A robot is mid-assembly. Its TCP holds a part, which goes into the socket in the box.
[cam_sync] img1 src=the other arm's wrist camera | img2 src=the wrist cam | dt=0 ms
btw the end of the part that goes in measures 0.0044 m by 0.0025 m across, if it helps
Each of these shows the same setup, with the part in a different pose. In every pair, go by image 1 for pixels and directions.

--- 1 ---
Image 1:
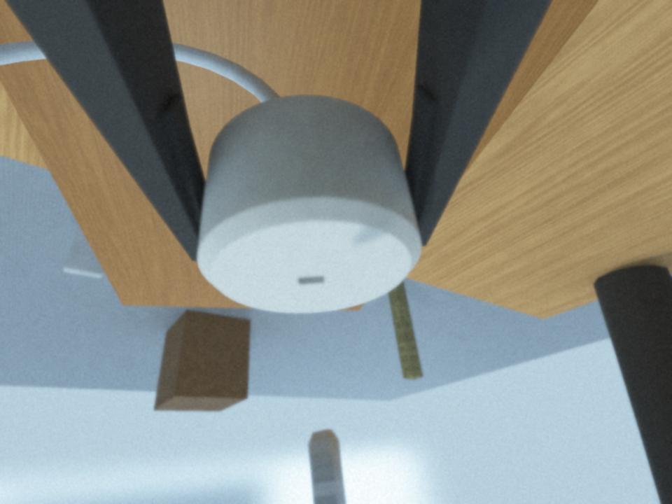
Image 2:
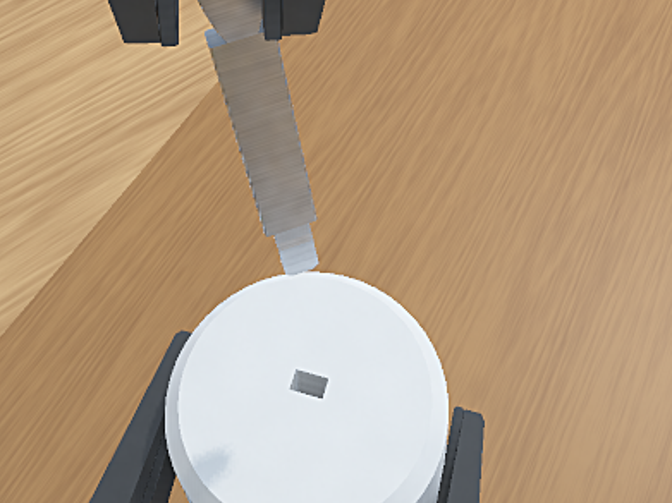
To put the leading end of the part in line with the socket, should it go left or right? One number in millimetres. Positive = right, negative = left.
-0.2

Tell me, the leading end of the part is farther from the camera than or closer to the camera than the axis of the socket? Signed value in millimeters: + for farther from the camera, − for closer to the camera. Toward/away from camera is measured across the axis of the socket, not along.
+3.6

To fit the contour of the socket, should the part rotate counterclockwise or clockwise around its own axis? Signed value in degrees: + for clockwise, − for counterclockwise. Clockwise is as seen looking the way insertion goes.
+34

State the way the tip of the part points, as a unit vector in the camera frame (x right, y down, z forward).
[-0.13, -0.84, 0.53]

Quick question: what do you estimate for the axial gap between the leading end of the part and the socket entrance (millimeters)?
25.7

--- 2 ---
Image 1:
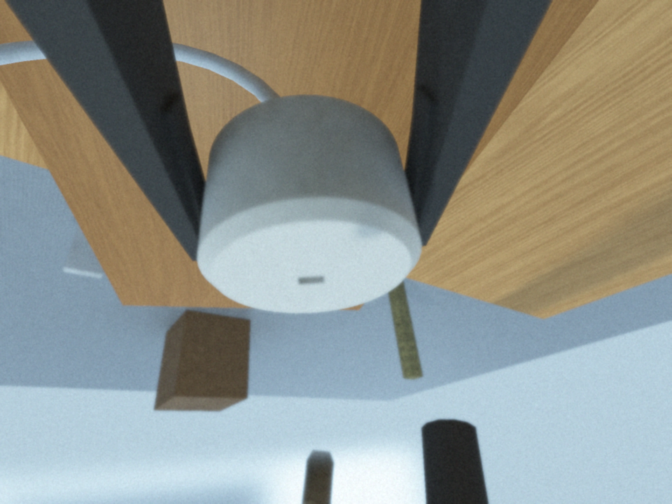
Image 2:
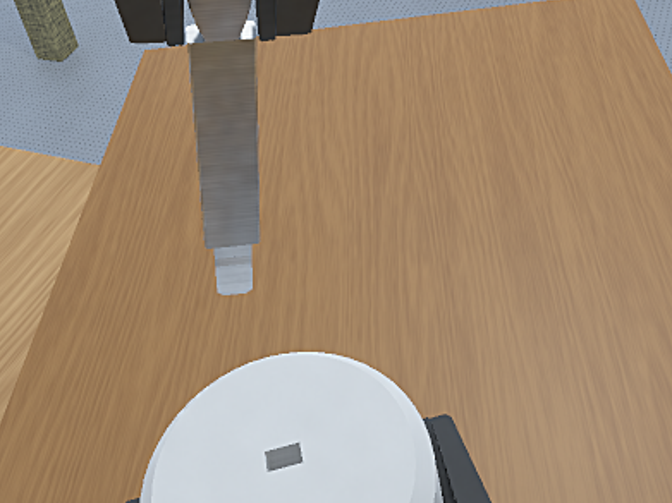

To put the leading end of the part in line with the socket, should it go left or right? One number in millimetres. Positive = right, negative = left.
+0.1

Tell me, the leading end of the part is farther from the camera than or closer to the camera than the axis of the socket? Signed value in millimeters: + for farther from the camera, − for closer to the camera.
+4.0

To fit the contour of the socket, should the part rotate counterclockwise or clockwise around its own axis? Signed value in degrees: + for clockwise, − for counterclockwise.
-2

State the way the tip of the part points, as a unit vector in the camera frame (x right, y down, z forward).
[0.08, -0.72, 0.69]

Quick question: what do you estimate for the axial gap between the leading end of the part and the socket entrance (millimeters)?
28.7

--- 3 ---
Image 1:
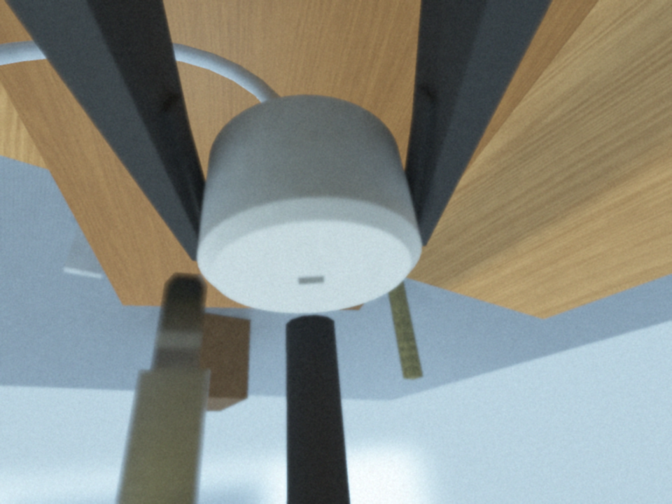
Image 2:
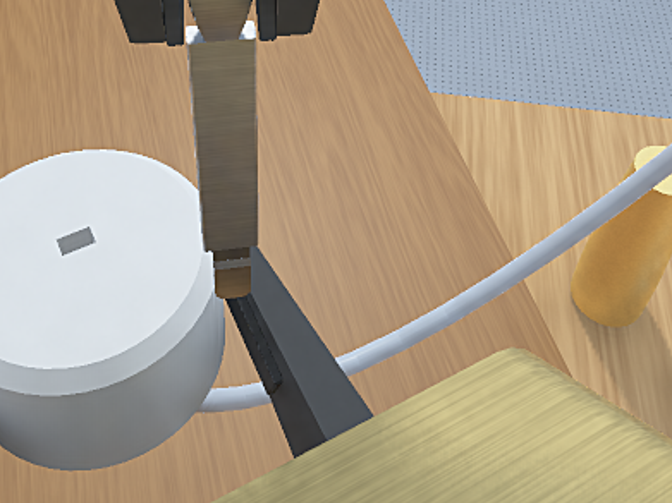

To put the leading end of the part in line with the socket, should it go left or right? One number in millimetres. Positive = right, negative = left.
+17.7

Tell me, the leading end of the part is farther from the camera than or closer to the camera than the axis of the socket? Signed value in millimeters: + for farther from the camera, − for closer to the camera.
-21.6

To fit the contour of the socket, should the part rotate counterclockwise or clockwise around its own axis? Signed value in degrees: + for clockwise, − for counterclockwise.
-19

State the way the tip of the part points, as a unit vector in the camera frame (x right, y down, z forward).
[-0.08, -0.86, 0.50]

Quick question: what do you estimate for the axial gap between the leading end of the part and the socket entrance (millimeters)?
10.0

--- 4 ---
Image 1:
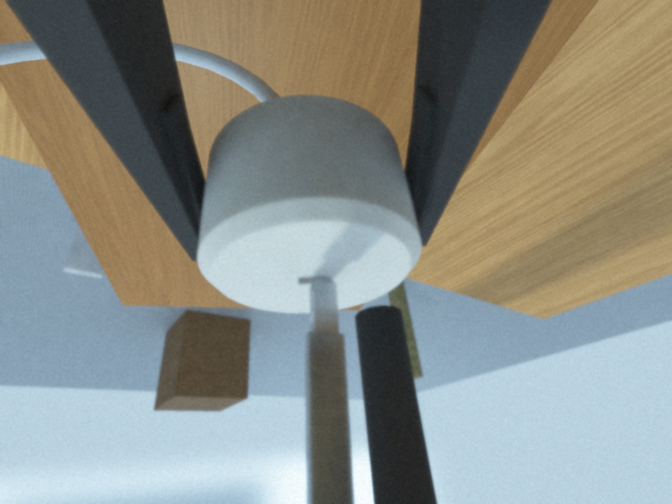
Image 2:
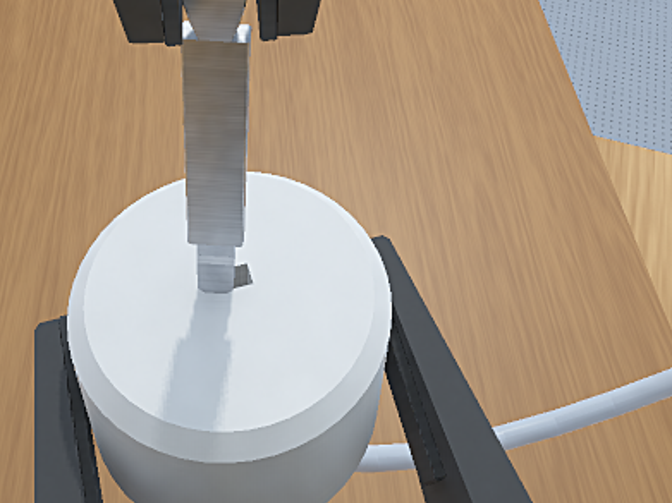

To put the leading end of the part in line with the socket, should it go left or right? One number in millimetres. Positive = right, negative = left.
-2.2

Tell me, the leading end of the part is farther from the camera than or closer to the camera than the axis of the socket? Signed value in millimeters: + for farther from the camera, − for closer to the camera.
-0.9

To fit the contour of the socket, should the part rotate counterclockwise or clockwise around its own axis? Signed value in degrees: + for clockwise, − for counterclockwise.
-19

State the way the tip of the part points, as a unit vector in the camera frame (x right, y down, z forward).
[-0.05, -0.86, 0.52]

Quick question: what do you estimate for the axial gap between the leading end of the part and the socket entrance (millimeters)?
0.2

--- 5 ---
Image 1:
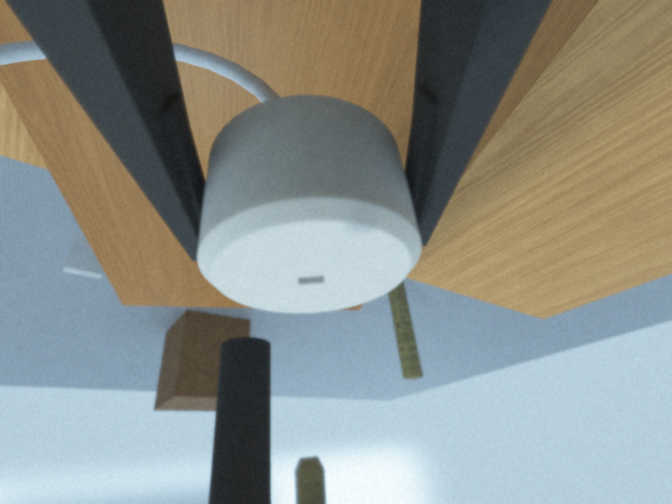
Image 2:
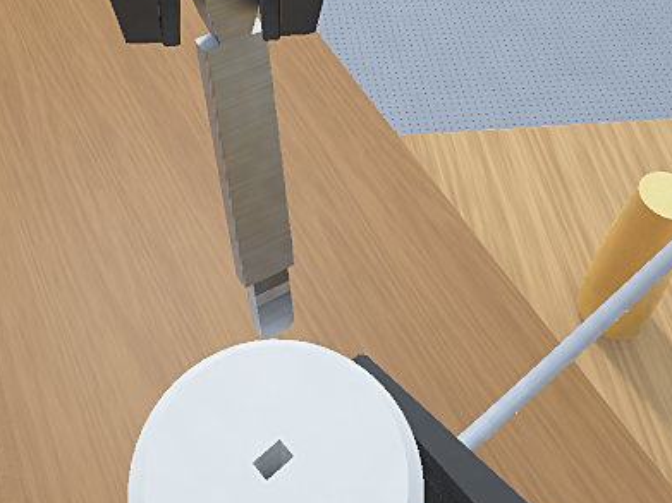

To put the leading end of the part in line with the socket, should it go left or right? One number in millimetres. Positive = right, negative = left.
+2.0

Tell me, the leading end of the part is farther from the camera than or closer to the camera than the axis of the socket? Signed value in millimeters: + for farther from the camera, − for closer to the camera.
+2.3

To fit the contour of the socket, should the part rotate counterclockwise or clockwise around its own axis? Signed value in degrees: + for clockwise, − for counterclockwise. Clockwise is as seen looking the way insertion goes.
-12

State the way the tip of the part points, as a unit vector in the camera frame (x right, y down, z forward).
[-0.07, -0.93, 0.35]

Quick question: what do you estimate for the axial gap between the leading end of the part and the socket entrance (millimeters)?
29.3
